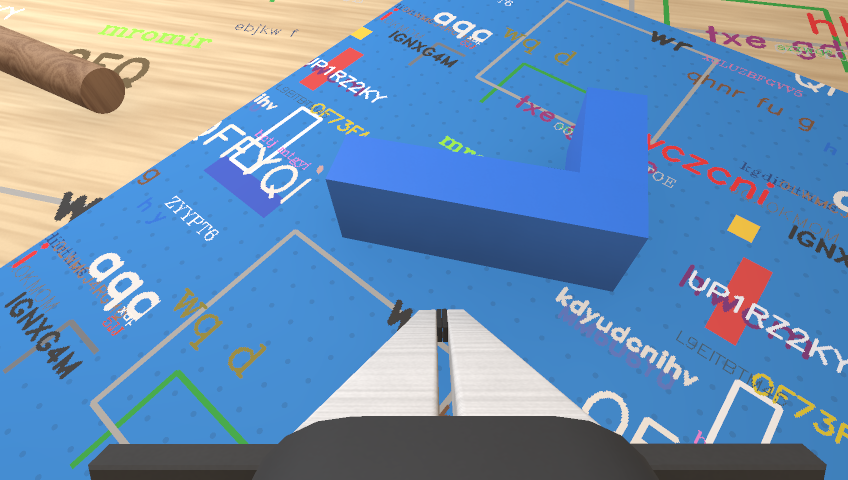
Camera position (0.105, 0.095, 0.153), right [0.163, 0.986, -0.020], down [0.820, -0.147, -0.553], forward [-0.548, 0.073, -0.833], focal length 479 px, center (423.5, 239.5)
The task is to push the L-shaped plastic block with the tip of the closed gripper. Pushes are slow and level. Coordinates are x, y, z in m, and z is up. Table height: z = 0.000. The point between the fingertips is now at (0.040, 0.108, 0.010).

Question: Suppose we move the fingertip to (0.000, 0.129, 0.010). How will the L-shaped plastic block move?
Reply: It slides, and turns clockwise by about 10° (seen from above).

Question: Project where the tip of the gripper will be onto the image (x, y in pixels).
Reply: (475, 210)

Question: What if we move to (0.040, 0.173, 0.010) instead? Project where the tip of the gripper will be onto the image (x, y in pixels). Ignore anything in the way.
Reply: (631, 285)

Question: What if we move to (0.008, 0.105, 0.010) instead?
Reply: (415, 235)
